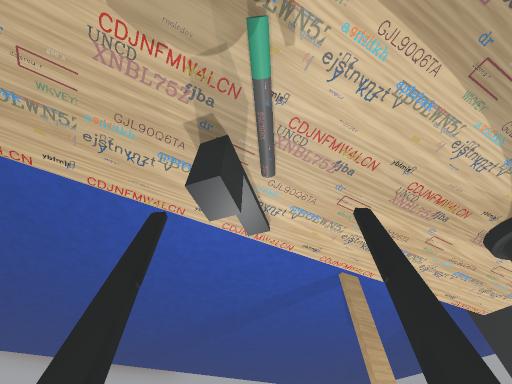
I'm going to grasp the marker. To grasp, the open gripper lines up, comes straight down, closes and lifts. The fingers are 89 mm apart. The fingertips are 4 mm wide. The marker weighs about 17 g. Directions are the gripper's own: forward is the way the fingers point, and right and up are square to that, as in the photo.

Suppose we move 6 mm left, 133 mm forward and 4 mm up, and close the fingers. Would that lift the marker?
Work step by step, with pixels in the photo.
Open fingertips: (201, 105) and (300, 102)
Their height above the table: 7 mm
Way in: clear.
The fingers overlap it by 9 mm from their tips.
Width at the pads: 15 mm
Once gripped, the pads press on it about 5° from head-on.
Weight: about 17 g
Center of mass: (263, 111), 7 mm horizontally from the middle of where it's gripped
The pads can hold that.
Answer: Yes.
